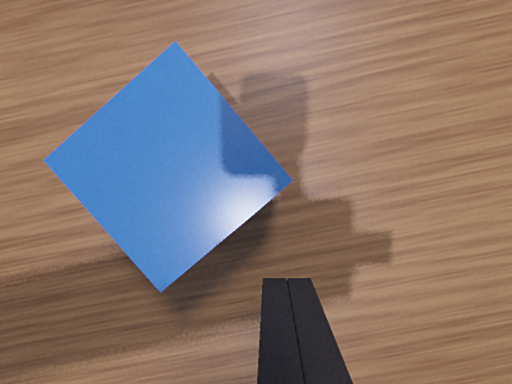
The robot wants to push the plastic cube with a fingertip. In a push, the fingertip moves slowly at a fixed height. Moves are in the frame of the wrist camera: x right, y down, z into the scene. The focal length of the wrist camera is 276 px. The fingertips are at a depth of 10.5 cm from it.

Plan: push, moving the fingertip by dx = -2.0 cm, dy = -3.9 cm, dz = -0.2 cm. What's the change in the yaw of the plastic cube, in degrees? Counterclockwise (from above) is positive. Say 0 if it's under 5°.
14

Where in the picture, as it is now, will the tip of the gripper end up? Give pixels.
(234, 198)

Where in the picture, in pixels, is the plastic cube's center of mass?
(190, 171)
